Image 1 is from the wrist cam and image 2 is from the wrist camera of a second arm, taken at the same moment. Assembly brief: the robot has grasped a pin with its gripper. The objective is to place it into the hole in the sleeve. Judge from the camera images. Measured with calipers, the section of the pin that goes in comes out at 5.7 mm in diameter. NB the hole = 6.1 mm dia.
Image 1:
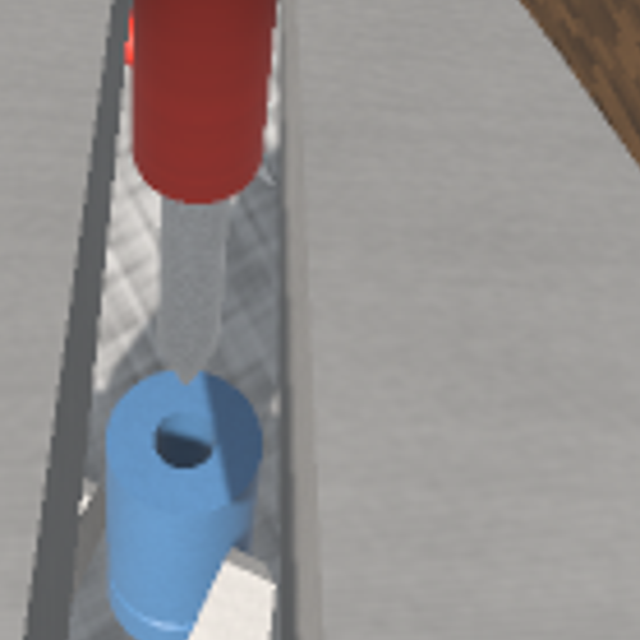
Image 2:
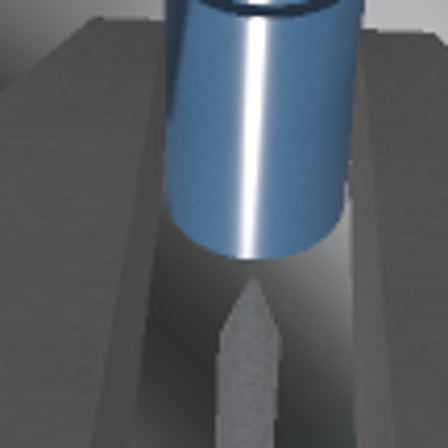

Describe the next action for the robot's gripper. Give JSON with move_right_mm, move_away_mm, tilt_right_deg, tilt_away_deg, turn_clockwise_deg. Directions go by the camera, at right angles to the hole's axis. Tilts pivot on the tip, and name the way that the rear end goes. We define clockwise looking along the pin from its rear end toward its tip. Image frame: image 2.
{"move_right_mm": -0.1, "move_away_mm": 0.0, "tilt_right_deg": 0, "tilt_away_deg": 0, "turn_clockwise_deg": 0}
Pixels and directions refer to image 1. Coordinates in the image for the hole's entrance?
[184, 440]
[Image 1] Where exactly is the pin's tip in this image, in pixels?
[186, 381]
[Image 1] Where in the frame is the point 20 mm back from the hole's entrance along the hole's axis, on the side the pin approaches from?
[189, 336]
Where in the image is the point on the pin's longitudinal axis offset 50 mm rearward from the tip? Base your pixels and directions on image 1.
[202, 59]
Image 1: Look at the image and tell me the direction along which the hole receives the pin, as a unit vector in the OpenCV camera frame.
[-0.02, 0.65, 0.76]
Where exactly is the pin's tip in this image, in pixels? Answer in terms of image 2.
[252, 281]
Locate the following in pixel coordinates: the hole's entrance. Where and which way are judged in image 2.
[255, 192]
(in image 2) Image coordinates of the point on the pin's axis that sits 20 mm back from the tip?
[245, 415]
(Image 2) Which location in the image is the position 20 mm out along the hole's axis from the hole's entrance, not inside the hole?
[248, 339]
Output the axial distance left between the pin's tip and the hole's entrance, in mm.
12 mm
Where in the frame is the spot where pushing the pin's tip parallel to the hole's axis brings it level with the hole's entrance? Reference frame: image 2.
[257, 192]
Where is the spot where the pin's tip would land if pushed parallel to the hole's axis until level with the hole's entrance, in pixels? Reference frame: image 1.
[183, 439]
